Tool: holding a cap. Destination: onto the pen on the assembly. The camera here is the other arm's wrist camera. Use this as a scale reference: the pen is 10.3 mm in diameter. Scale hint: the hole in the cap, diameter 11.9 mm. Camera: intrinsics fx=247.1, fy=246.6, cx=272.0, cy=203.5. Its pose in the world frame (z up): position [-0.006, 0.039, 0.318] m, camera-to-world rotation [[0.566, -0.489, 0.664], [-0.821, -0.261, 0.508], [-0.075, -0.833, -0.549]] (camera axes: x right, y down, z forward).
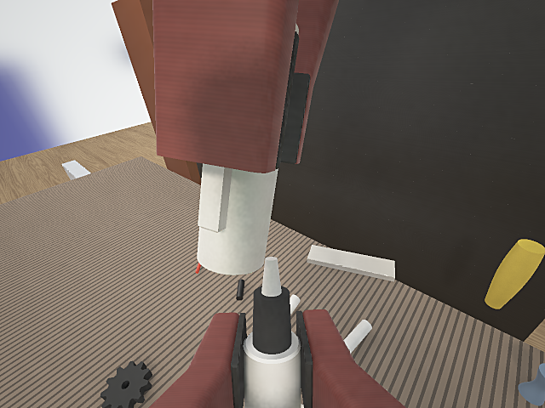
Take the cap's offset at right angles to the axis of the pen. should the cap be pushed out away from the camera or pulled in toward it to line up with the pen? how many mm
pushed out away from the camera, 6.0 mm
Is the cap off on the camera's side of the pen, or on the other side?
the camera's side
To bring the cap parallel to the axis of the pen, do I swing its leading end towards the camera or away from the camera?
Towards
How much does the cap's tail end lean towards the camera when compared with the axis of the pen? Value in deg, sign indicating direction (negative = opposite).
10
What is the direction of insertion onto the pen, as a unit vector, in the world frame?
[-0.43, -0.23, -0.88]
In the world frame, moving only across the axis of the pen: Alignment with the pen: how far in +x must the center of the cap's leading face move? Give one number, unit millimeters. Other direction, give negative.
9.9
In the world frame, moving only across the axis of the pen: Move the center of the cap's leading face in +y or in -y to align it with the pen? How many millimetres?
3.8 mm -y
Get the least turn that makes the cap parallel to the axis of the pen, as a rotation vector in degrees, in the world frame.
[-11, 3, 5]
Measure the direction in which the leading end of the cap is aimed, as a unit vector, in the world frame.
[-0.40, -0.01, -0.92]
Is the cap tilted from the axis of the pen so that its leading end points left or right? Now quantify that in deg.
8 degrees left
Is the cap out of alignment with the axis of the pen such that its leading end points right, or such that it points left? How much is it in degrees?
8 degrees left
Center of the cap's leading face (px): [231, 258]
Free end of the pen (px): [271, 258]
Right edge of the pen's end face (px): [277, 258]
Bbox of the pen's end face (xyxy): [265, 256, 277, 260]
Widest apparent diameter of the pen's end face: 12 px
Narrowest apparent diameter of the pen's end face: 4 px
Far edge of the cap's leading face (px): [234, 245]
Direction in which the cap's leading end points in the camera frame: [-0.14, 0.96, 0.23]
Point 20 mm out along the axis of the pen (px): [270, 179]
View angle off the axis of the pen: 73 degrees
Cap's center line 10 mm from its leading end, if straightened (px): [230, 214]
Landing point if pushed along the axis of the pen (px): [231, 268]
